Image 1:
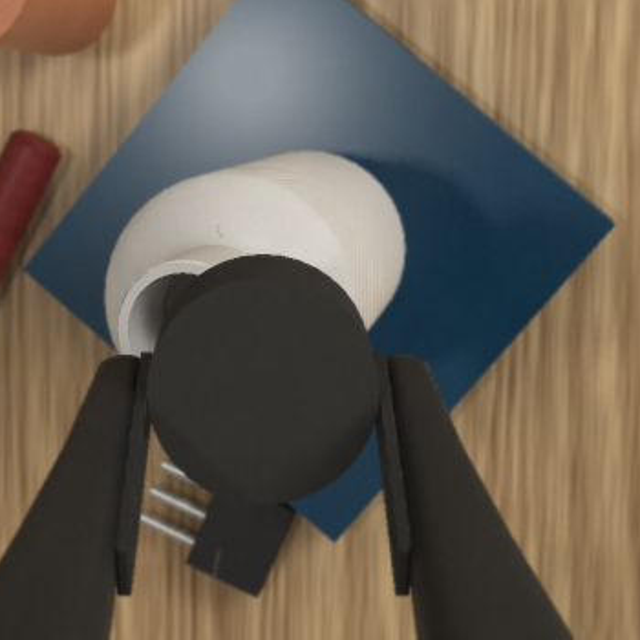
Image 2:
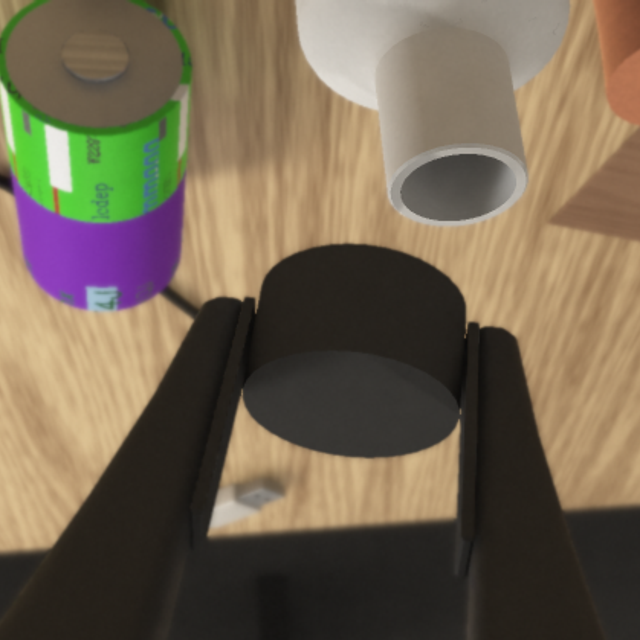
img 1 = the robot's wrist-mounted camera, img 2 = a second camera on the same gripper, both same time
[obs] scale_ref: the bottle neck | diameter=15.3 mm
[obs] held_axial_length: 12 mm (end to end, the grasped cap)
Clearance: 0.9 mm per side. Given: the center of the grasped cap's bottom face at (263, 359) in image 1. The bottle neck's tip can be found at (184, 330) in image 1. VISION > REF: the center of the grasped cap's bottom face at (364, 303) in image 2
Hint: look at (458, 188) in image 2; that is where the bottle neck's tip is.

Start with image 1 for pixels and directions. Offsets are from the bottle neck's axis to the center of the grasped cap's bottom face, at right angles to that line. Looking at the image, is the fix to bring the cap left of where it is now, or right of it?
The fix is to bring it left.
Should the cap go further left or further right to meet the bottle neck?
left
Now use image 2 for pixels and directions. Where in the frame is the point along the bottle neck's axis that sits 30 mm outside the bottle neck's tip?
(495, 444)
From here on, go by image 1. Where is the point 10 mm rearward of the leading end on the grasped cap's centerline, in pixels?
(263, 386)
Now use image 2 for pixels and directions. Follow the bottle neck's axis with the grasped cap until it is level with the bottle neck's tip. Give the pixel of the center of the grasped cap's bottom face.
(353, 191)
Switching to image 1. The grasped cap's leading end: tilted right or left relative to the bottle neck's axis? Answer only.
left
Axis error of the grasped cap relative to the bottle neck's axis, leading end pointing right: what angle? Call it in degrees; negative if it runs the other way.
-10.8
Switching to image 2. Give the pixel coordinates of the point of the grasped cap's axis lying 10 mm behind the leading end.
(353, 388)
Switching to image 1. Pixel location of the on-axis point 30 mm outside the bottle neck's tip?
(102, 385)
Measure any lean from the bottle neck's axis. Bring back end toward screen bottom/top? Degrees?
Toward screen top, 3.8°
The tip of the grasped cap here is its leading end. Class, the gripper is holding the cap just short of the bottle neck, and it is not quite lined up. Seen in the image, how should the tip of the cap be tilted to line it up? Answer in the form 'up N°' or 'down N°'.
down 3.8°
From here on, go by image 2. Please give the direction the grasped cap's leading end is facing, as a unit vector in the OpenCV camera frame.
[0.05, -0.85, 0.52]
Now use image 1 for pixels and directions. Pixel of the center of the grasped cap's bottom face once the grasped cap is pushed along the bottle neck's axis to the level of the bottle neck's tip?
(287, 336)
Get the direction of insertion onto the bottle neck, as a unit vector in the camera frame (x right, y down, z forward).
[0.19, -0.08, 0.98]
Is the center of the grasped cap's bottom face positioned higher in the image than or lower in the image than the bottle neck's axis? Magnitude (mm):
0 mm
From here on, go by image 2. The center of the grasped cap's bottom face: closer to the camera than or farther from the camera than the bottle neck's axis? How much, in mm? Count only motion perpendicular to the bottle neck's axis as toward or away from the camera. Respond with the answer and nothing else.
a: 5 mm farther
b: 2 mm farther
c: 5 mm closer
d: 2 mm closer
d
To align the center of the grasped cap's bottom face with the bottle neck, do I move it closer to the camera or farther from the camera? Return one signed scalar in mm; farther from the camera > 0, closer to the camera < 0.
2
